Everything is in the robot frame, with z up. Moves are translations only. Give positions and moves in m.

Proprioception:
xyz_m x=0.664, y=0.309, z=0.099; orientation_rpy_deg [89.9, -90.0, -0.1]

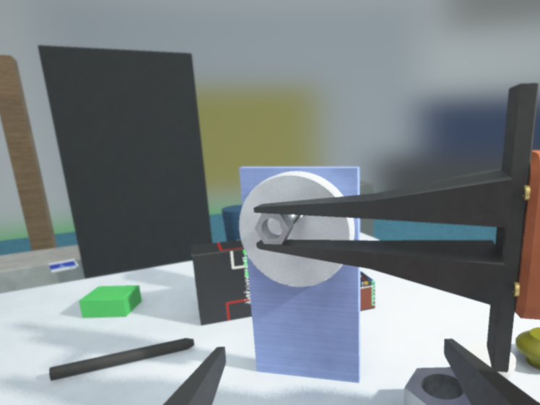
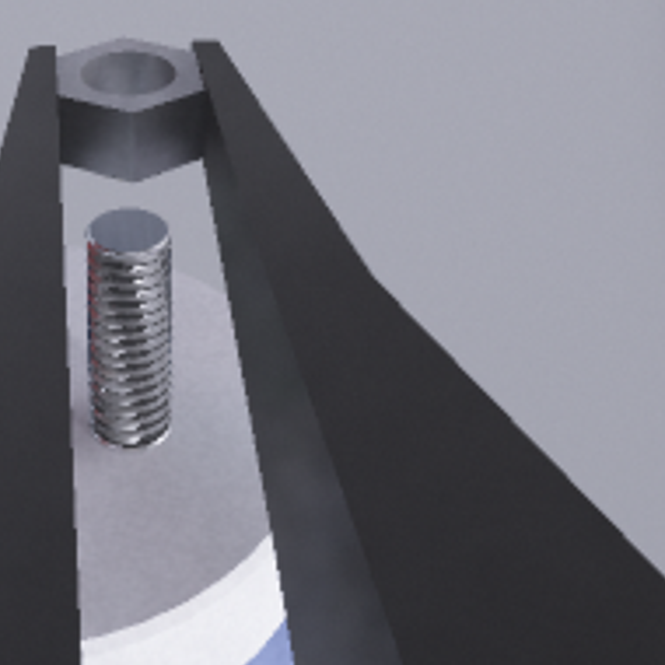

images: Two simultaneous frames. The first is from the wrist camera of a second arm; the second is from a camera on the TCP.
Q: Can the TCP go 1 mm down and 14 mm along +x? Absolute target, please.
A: x=0.678, y=0.309, z=0.098
